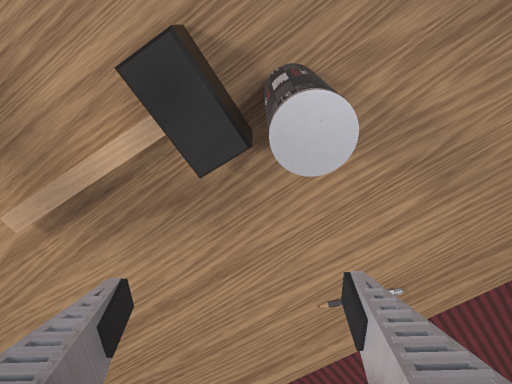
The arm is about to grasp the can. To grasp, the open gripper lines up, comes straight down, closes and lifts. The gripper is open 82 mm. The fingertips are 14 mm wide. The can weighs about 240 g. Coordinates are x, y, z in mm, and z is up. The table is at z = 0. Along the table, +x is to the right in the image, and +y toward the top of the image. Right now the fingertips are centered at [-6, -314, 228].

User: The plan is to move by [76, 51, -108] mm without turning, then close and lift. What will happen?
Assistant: A finger hits the can on the way in.

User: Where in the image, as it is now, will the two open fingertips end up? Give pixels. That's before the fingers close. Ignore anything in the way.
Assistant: [299, 100] and [435, 96]

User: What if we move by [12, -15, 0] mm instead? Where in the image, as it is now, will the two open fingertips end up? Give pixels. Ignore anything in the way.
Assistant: [166, 319] and [367, 314]

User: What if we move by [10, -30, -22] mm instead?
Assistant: [176, 307] and [345, 302]
